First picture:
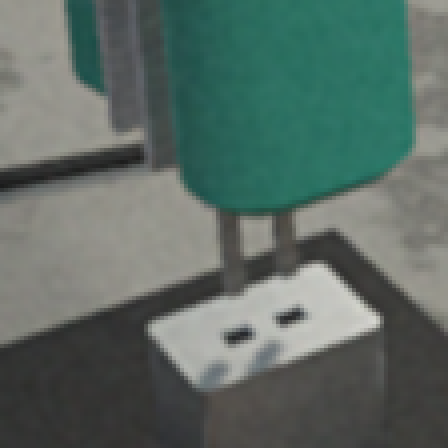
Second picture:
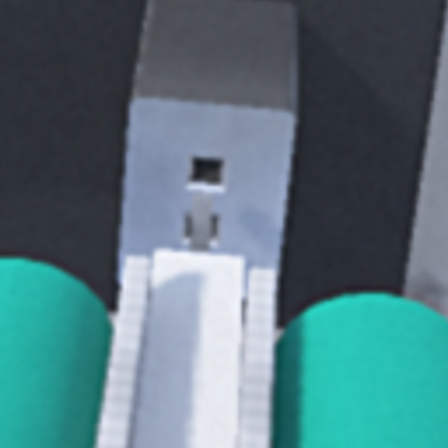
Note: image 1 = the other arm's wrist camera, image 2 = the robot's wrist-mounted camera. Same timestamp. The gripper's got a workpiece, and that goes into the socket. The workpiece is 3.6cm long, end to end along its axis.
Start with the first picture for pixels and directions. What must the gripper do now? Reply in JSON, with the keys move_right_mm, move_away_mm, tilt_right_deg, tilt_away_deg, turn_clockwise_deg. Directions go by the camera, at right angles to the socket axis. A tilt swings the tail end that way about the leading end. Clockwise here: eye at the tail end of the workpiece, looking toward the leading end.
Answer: {"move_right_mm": -0.2, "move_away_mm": -0.2, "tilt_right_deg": 0, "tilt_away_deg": 0, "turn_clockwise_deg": 0}
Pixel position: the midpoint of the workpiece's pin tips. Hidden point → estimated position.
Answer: [261, 283]
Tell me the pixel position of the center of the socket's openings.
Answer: [263, 324]
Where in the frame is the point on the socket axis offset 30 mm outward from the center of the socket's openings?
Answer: [234, 17]
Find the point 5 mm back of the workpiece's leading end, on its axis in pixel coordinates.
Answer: [257, 233]
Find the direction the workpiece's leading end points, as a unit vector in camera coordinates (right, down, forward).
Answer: [0.04, 0.95, 0.32]
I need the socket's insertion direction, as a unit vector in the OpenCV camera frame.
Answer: [0.05, 0.95, 0.31]
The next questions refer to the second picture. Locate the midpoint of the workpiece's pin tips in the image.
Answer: [200, 229]
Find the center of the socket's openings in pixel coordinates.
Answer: [204, 201]
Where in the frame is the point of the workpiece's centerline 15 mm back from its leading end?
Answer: [190, 358]
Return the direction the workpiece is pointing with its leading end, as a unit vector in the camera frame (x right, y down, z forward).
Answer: [0.04, -0.42, 0.91]
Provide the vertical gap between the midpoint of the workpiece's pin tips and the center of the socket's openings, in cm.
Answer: 0.41
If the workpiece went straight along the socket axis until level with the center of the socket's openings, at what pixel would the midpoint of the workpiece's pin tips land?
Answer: [203, 199]
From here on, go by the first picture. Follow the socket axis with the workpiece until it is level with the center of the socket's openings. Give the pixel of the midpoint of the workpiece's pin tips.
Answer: [265, 323]
